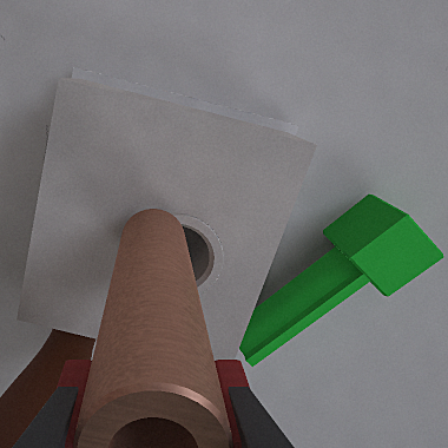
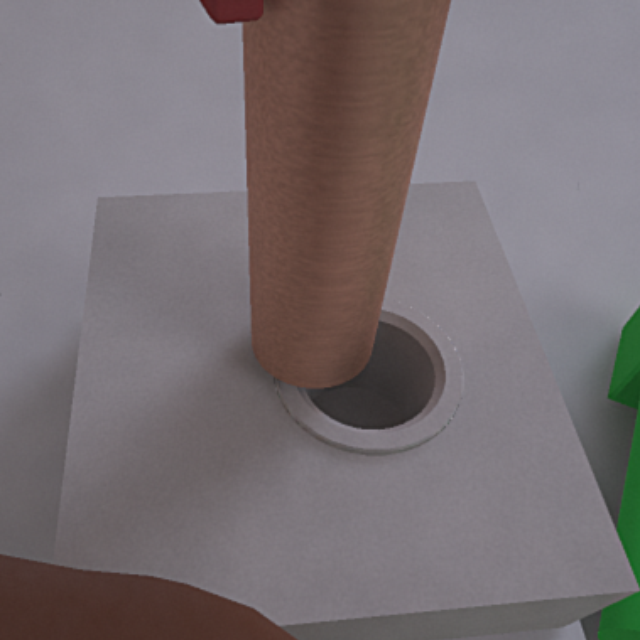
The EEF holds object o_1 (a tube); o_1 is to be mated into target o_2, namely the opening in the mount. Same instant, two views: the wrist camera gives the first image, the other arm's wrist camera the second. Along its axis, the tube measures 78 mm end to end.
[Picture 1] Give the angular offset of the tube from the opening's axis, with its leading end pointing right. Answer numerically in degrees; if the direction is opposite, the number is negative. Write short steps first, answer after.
Leading end at (153, 238)
50 mm back along its center line: (153, 328)
If it were straight, that would be at (144, 338)
The difference has a component of 8.4 px right
At about 4.35 px/mm, that's 8.4 / 4.35 = 1.9 mm
Its tail end leans asin(1.9 / 50) = 2° that way, so its leading end points left
So: -2
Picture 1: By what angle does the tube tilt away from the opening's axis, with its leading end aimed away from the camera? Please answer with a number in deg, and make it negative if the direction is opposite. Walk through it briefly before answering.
If it were straight, the tube would be seen about 27° from end-on
It's seen about 23° from end-on
Its tail end leans 27 - 23 = 4° toward the camera, so its leading end points away from the camera
So: +4
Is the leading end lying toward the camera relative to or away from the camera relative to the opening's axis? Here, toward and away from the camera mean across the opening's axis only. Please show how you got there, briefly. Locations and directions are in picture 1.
Picture 1: leading end at (153, 238), opening at (175, 259)
Picture 2: leading end at (312, 340), opening at (368, 366)
Let g be the gap along the axis, d the offset away from picture 1's camera, and s the offset to the right in picture 1
s ≈ -8.5 mm
In picture 1 it looks -7.6 mm out along the axis: 0.5 g + 0.86 d + 0.06 s = -7.6
In picture 2 it looks 2.6 mm out along the axis: 0.59 g - 0.67 d + 0.45 s = 2.6
Solving: g = 0.9 mm, d = -8.8 mm
So: toward
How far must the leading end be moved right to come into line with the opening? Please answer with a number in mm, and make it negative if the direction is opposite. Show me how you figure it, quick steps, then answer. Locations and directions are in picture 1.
Leading end at (153, 238), opening at (175, 259)
Gap along the axis ≈ 0.9 mm
Pushed straight in, it lands at (153, 237)
Its miss has a component of 22.4 px left
Scale that way ≈ 2.63 px/mm
Offset = 22.4 / 2.63 = 8.5 mm
So: +8.5
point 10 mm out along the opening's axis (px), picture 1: (176, 273)
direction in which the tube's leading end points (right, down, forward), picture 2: [-0.04, 0.59, 0.81]
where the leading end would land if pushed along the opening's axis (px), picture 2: (311, 343)
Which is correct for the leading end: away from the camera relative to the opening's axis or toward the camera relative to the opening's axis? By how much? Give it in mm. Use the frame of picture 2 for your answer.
away, 3.6 mm
